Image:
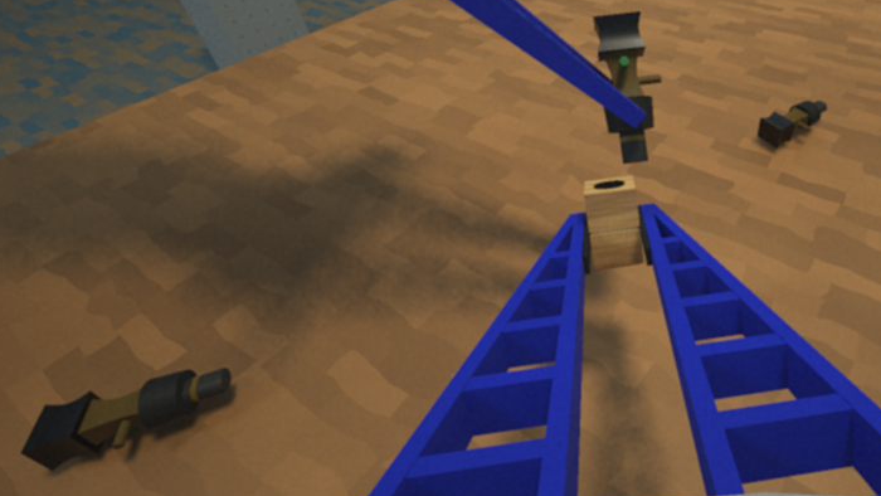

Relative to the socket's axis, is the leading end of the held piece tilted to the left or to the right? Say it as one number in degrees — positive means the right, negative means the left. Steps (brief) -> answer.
Leading end at [635, 162]
30 mm back along its center line: [623, 69]
If it were straight, that would be at [625, 67]
The difference has a component of 1.3 px to the left
At about 3.21 px/mm, that's 1.3 / 3.21 = 0.4 mm
Its tail end leans asin(0.4 / 30) = 1° that way, so its leading end points to the right
Answer: +1

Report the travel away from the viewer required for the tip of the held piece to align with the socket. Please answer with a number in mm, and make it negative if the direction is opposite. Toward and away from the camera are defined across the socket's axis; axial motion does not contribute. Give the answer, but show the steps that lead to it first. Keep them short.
Leading end at [635, 162], socket at [609, 184]
Gap along the axis ≈ 1.6 mm
Pushed straight in, it lands at [636, 167]
Its miss has a component of 14.3 px away from the viewer
Scale that way ≈ 1.02 px/mm
Offset = 14.3 / 1.02 = 14.0 mm
Answer: -14.0

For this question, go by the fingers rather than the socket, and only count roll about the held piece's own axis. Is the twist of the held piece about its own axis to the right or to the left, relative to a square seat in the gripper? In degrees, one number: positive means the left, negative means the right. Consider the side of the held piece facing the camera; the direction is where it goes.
+1

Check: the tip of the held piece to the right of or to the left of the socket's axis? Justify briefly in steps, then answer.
Leading end at [635, 162], socket at [609, 184]
Gap along the axis ≈ 1.6 mm
Pushed straight in, it lands at [636, 167]
Its miss has a component of 28.9 px to the right
Scale that way ≈ 3.28 px/mm
Offset = 28.9 / 3.28 = 8.8 mm
Answer: Right

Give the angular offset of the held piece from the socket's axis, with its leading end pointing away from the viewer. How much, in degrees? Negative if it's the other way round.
-19

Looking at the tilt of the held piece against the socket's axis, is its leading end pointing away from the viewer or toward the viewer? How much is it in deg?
19° toward
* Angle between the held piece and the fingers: 48°
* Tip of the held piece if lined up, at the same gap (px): [608, 179]
